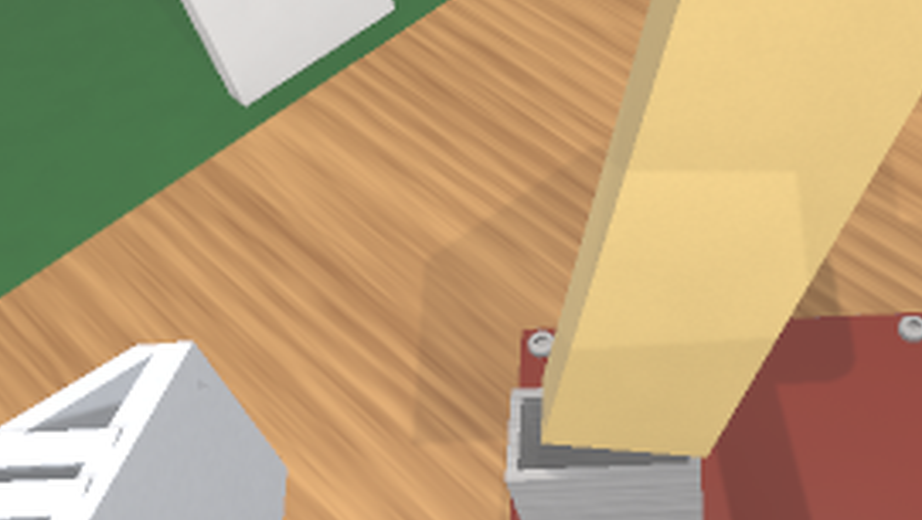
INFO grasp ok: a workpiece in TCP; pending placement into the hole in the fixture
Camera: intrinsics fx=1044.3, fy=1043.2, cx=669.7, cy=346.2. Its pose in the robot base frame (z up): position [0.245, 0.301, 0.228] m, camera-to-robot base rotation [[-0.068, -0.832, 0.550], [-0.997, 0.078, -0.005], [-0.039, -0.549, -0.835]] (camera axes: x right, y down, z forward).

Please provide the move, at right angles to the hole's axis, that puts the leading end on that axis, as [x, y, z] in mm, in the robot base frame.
[0.1, 3.9, 0.0]
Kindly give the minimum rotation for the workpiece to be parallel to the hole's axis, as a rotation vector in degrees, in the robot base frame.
[-17, 0, 0]
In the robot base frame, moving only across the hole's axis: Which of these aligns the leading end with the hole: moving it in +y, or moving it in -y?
+y
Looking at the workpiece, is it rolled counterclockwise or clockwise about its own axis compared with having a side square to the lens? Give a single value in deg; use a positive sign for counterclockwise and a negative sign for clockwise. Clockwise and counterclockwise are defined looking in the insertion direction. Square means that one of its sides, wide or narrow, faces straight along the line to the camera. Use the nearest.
21
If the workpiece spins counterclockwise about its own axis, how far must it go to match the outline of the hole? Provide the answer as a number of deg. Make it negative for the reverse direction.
-1
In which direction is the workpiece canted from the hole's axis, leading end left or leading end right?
left
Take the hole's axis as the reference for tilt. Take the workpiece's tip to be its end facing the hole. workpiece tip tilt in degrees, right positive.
-17
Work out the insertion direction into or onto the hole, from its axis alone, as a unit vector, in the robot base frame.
[0.00, 0.00, -1.00]
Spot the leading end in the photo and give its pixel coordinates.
(624, 416)
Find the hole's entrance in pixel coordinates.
(603, 430)
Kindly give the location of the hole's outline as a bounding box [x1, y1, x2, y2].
[517, 391, 689, 470]
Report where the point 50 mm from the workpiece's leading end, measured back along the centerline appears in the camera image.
(707, 224)
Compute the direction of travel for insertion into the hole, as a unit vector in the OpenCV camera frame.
[0.04, 0.55, 0.83]
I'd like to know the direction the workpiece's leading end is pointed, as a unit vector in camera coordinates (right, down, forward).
[-0.25, 0.55, 0.79]
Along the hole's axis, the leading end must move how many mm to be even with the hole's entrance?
4 mm
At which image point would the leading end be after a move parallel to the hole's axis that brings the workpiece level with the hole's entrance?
(626, 428)
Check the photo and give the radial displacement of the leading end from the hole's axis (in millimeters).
4 mm
